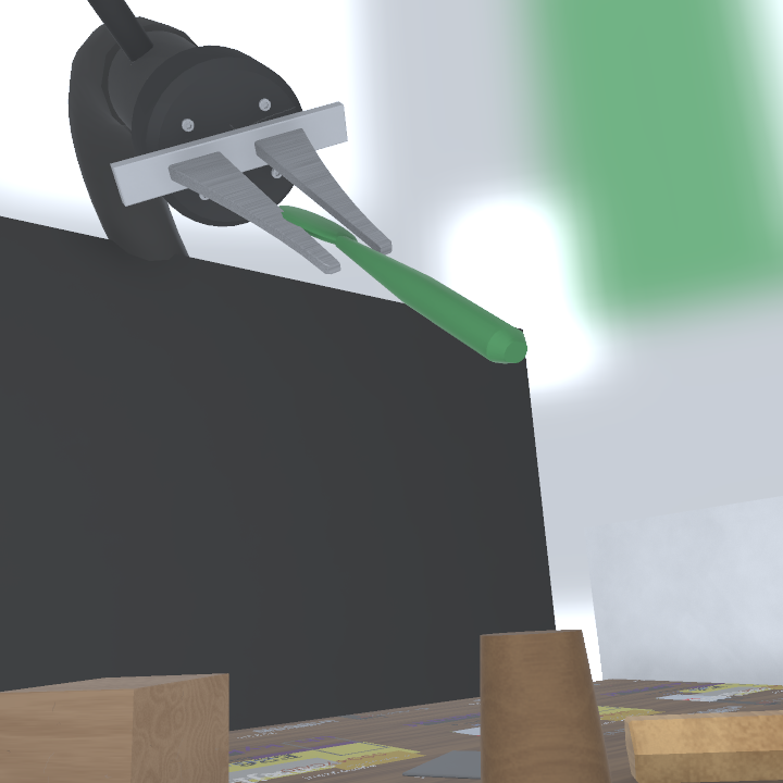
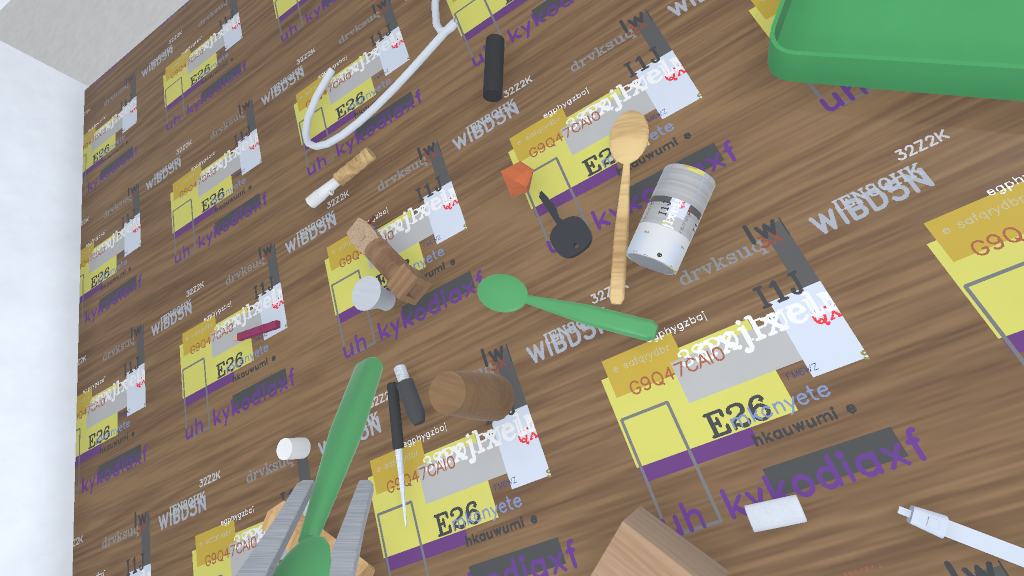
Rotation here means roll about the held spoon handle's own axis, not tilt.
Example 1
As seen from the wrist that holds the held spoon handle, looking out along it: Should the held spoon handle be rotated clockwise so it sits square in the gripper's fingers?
yes
